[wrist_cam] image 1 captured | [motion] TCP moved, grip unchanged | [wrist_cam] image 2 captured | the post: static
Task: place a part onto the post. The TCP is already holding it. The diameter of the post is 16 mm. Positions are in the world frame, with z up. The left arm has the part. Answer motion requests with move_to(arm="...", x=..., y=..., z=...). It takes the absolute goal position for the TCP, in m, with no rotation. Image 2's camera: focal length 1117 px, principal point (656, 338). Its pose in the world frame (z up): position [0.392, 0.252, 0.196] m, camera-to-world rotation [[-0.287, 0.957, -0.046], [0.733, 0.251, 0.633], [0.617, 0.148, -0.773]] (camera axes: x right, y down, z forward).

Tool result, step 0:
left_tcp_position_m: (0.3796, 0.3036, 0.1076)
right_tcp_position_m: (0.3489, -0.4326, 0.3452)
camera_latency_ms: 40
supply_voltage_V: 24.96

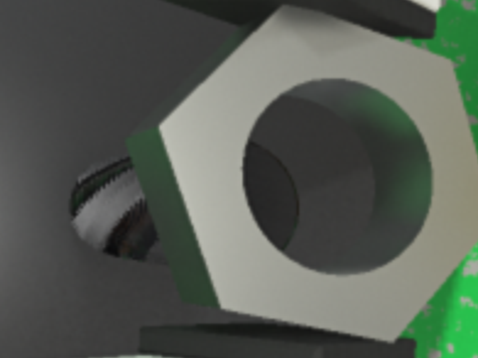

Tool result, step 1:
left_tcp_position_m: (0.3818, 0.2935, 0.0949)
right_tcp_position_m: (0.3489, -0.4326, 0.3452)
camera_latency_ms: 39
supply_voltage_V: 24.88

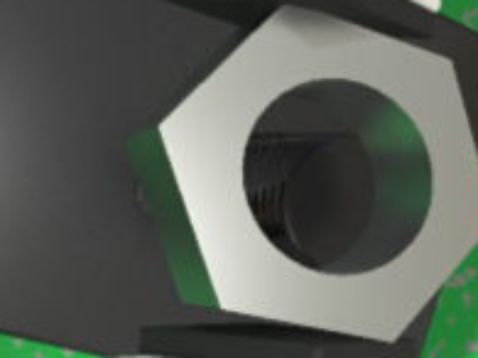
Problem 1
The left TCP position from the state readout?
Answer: (0.3818, 0.2935, 0.0949)

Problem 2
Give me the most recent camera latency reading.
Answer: 39 ms

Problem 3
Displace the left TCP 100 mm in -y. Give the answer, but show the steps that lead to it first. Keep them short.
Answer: Now at (0.3818, 0.2935, 0.0949)
Move by (0.0000, -0.1000, 0.0000)
x: 0.3818 + 0.0000 = 0.3818
y: 0.2935 - 0.1000 = 0.1935
z: 0.0949 + 0.0000 = 0.0949
Answer: move_to(arm="left", x=0.3818, y=0.1935, z=0.0949)
